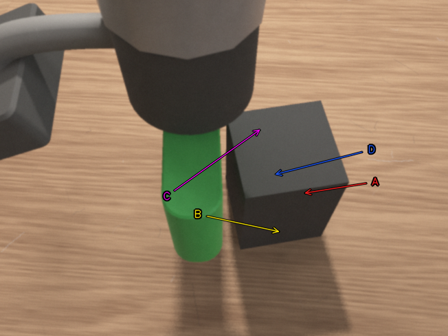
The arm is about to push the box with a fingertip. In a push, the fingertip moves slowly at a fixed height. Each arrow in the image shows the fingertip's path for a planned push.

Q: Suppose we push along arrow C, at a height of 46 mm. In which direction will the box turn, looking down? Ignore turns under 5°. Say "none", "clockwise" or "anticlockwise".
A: clockwise

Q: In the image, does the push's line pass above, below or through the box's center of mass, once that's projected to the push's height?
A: Above it

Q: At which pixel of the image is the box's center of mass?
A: (277, 180)

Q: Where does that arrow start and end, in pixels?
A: From (174, 190) to (259, 130)
